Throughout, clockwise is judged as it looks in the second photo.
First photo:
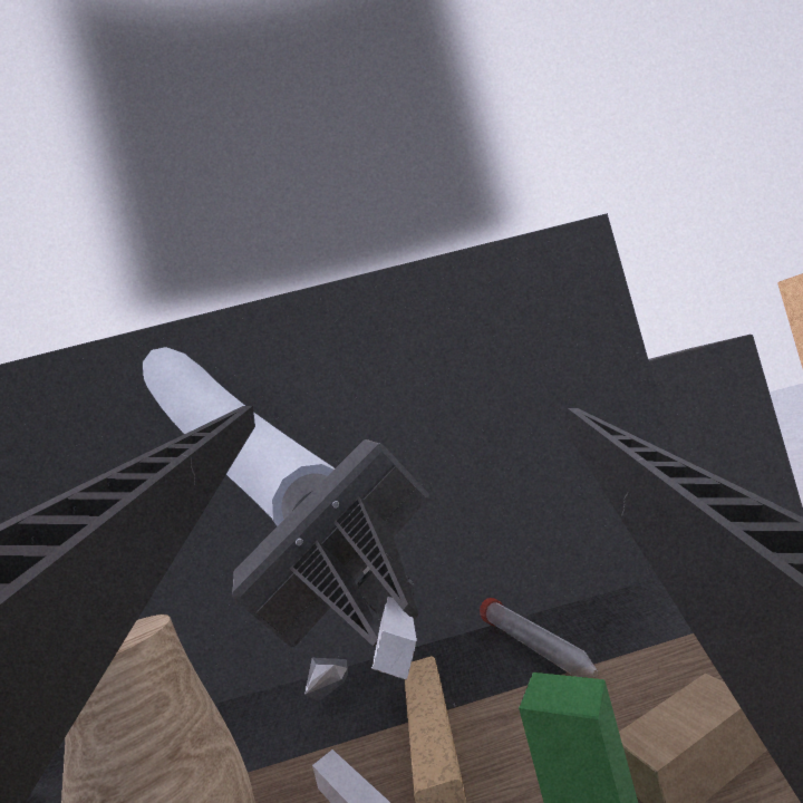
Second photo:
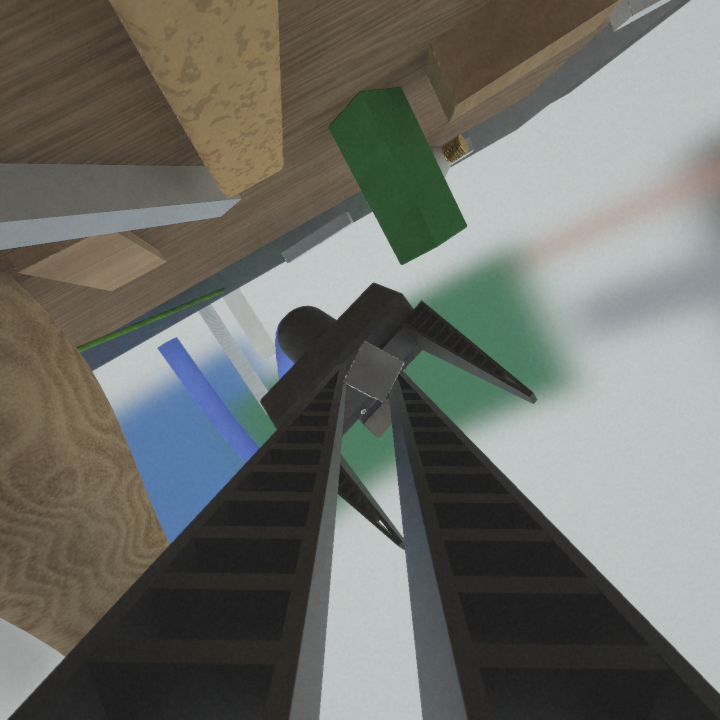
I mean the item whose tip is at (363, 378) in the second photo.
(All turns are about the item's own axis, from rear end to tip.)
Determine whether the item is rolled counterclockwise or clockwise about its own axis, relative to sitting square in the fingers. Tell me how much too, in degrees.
Clockwise, 27°

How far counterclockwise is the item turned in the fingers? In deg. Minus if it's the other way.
-27

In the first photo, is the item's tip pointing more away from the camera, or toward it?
Toward
